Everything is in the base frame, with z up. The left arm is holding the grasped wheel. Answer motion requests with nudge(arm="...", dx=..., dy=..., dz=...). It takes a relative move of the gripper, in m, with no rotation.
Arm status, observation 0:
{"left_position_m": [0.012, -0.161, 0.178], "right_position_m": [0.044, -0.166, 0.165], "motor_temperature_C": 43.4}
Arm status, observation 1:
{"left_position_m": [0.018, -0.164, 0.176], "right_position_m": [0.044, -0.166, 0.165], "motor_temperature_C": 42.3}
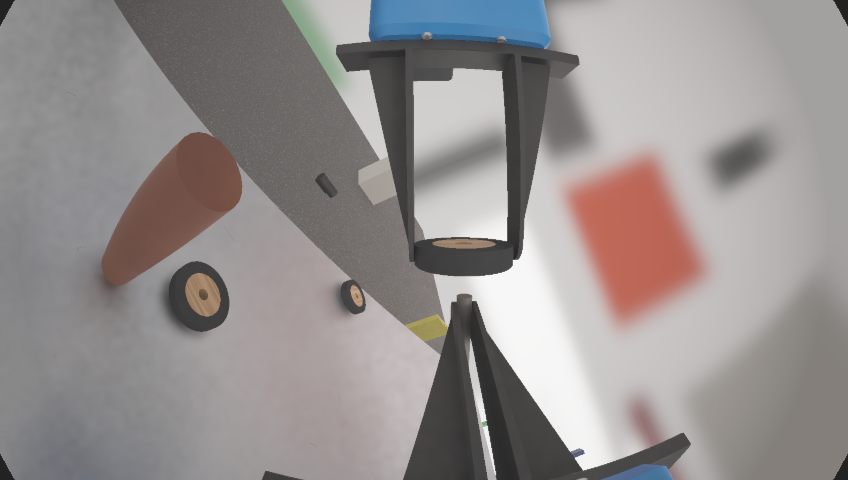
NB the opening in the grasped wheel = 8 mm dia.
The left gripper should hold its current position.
nudge(arm="left", dx=0.000, dy=0.000, dz=0.000)

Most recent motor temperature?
42.3 C

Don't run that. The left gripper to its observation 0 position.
nudge(arm="left", dx=-0.006, dy=0.003, dz=0.002)
